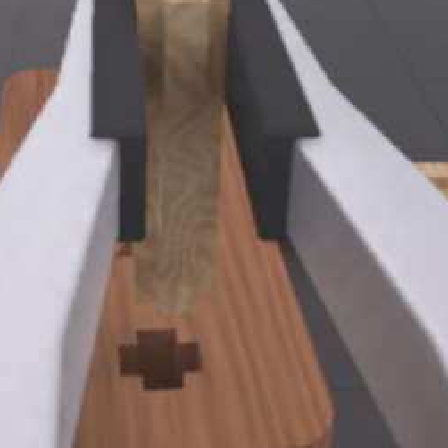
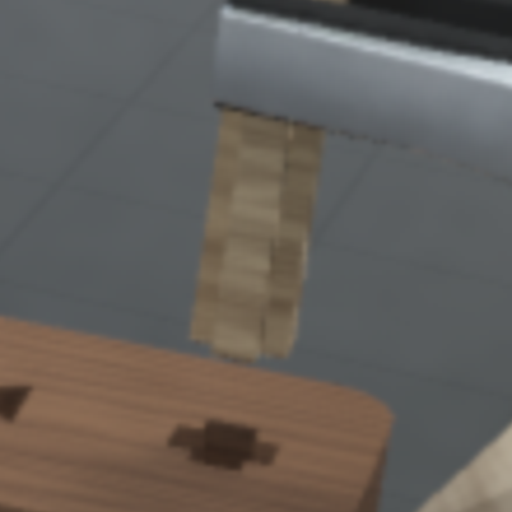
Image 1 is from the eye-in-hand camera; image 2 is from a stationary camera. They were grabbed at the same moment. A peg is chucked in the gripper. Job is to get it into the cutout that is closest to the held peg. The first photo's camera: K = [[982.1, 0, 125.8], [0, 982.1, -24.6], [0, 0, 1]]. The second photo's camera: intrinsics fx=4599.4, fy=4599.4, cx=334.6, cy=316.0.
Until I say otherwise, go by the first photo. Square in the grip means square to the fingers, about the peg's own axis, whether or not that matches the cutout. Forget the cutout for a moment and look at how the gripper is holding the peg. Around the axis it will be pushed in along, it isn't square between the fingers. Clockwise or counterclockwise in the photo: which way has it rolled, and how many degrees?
counterclockwise, 3 degrees
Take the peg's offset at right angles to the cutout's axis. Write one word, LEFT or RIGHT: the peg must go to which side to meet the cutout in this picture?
LEFT
